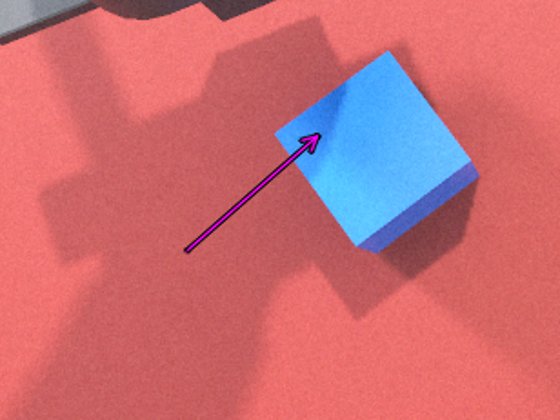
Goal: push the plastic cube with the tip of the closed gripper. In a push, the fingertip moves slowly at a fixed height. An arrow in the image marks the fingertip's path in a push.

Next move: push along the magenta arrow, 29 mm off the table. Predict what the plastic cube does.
It slides, and turns clockwise by about 30° (seen from above).
